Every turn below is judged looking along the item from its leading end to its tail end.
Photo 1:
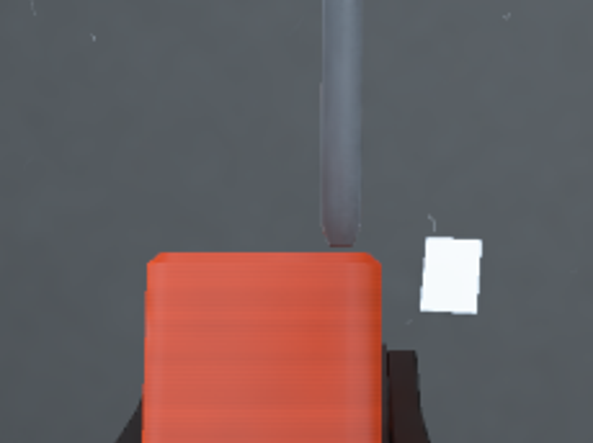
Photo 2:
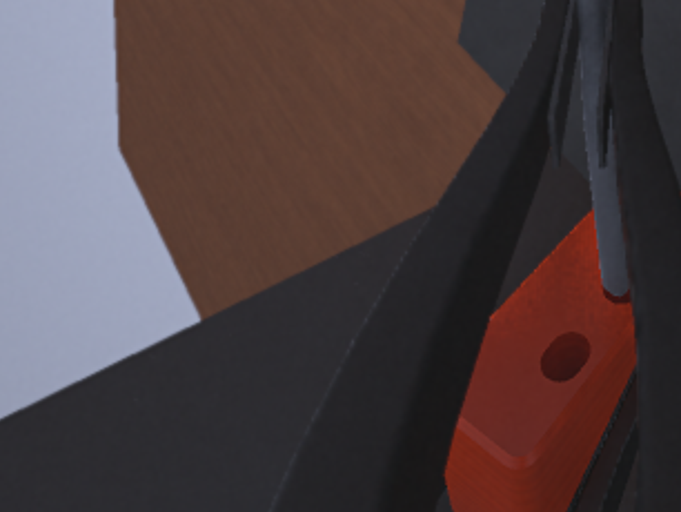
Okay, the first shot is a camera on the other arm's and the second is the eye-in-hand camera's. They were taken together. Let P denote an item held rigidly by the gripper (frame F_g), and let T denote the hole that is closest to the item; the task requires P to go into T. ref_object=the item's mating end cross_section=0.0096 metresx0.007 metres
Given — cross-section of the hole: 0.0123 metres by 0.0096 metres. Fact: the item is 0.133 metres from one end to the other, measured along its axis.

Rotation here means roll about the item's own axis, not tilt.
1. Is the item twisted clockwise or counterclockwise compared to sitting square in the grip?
counterclockwise

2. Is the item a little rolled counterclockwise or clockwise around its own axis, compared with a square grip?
counterclockwise
